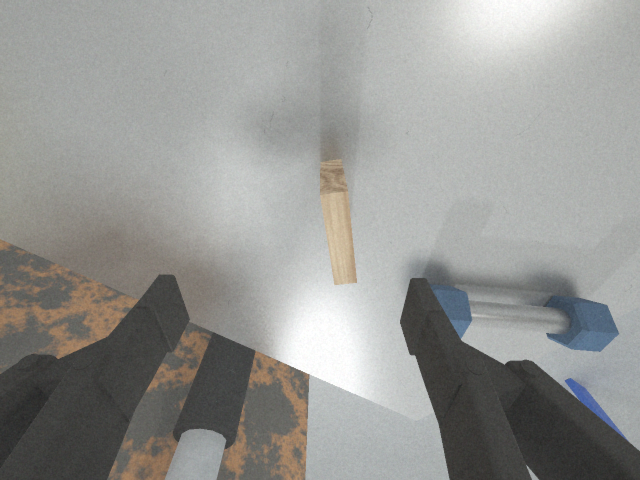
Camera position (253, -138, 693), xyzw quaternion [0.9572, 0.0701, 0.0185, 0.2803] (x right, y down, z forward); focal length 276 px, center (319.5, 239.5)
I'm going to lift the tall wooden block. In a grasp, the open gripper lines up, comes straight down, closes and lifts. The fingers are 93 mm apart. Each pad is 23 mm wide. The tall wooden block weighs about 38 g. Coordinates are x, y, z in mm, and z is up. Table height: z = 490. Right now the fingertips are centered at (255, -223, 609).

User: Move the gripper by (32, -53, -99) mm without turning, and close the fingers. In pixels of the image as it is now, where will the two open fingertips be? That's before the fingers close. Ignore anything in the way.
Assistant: (280, 262) and (391, 264)

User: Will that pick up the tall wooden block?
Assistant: No.
